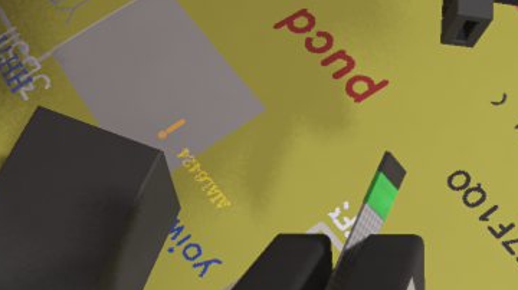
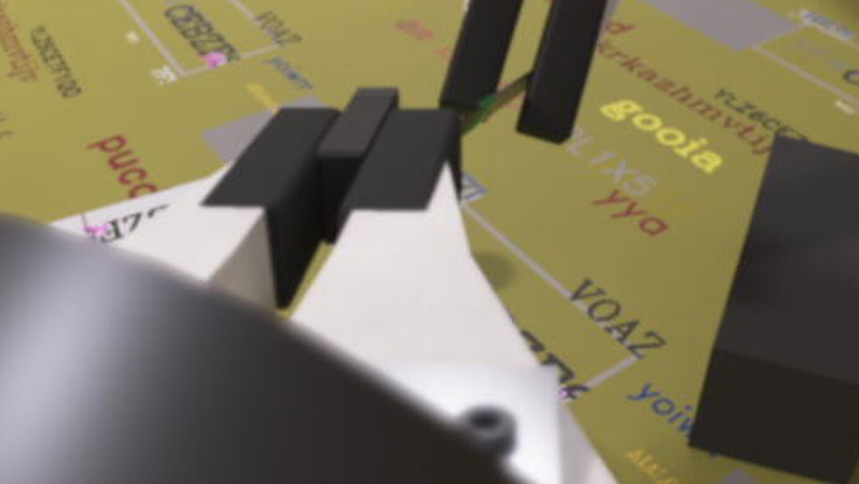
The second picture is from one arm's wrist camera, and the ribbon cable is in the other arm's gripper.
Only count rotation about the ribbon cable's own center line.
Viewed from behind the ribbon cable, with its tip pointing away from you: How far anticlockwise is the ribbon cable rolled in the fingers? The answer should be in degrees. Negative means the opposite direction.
16
